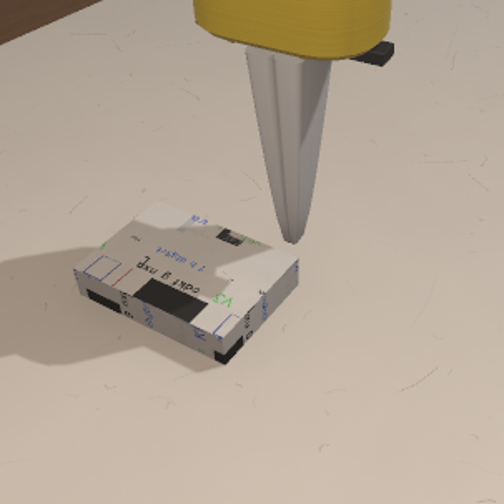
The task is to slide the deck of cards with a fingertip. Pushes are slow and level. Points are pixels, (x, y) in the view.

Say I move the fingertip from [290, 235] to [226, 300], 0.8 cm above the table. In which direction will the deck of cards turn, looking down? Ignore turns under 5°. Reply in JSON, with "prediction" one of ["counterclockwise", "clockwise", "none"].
{"prediction": "clockwise"}
